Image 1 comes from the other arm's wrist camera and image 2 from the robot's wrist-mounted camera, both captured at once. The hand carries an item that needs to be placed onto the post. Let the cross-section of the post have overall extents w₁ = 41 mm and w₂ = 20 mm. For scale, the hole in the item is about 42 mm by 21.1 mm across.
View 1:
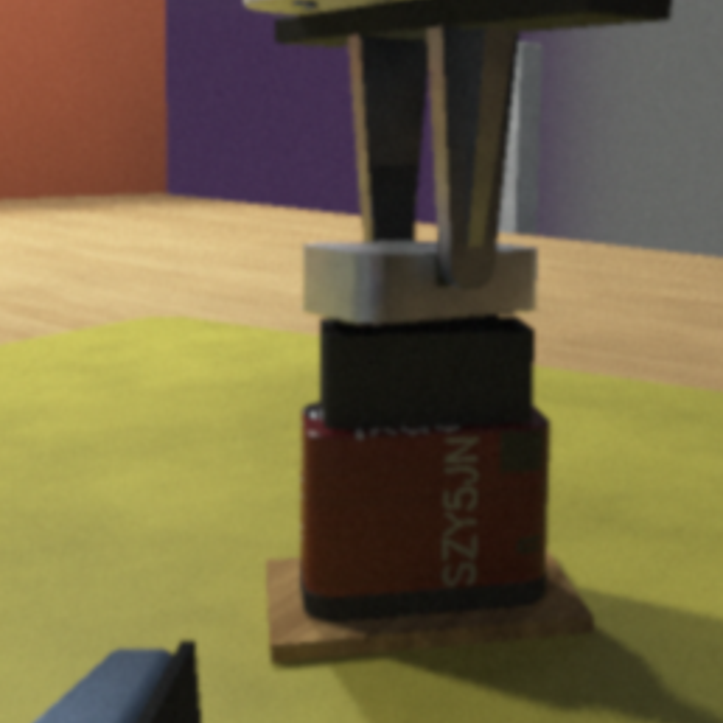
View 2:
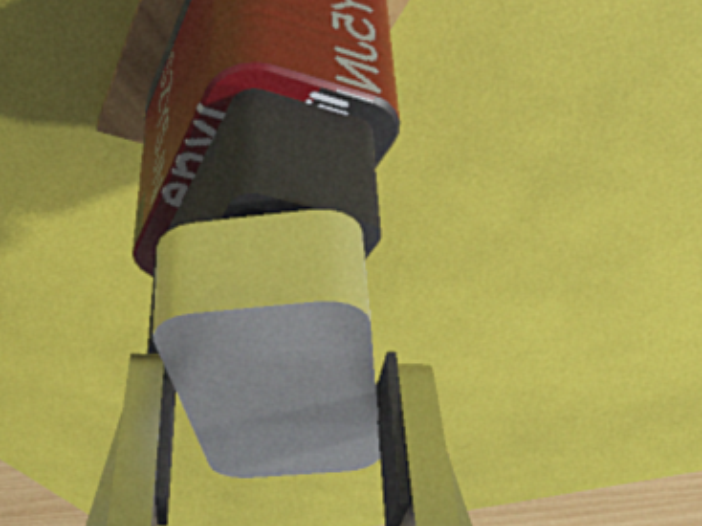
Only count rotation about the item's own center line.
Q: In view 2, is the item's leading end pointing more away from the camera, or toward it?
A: away
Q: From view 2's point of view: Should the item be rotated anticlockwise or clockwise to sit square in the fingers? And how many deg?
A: clockwise, 11°
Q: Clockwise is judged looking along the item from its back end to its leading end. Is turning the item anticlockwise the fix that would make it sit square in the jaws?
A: no
